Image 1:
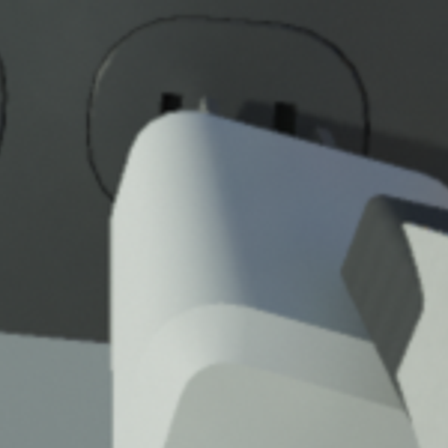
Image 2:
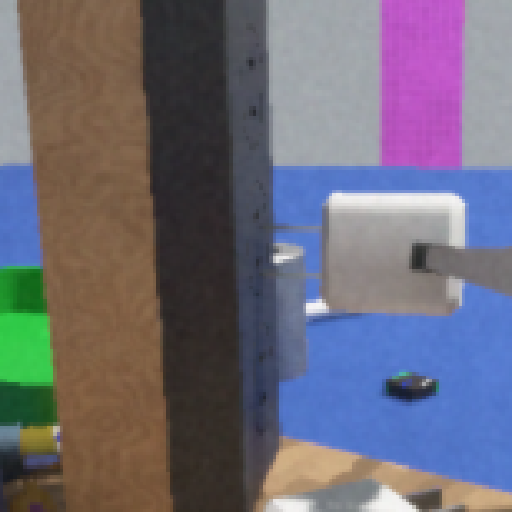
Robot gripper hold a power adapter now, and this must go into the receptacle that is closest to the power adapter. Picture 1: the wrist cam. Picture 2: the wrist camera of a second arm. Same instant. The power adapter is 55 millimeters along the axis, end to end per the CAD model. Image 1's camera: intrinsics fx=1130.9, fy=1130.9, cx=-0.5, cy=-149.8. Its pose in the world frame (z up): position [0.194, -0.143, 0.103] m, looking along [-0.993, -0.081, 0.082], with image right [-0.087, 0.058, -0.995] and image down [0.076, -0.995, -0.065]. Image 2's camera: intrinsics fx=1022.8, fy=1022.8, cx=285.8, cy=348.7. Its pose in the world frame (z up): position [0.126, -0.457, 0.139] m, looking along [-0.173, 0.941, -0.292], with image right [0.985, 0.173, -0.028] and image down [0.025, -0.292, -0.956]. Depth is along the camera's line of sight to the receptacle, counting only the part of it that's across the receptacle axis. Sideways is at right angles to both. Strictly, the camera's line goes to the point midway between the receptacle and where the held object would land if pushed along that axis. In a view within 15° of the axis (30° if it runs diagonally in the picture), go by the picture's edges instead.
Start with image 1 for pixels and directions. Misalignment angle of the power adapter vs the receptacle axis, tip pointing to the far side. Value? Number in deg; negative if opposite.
-5
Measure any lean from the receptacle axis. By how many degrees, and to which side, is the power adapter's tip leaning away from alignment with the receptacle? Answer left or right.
2 degrees, right
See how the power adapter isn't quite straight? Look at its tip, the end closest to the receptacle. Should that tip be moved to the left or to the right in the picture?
Left
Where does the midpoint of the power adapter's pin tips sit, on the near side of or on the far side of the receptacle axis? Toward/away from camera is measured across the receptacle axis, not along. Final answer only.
far side
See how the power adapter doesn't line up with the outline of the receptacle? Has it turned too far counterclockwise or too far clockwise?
clockwise
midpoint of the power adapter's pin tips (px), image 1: [257, 137]
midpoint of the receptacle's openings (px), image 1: [226, 129]
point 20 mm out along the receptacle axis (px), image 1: [250, 196]
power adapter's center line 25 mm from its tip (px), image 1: [293, 253]
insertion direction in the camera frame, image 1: [0.09, -0.08, 0.99]
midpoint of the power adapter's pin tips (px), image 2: [263, 250]
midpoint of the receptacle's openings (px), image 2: [257, 239]
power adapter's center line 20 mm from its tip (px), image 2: [333, 252]
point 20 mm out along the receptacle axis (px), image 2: [329, 239]
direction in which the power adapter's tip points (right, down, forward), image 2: [-0.96, -0.05, 0.26]
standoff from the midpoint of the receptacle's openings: 0.16 cm
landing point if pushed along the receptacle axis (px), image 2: [258, 250]
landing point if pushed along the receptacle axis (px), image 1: [255, 132]
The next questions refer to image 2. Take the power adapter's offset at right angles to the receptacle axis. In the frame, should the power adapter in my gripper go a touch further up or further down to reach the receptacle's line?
up
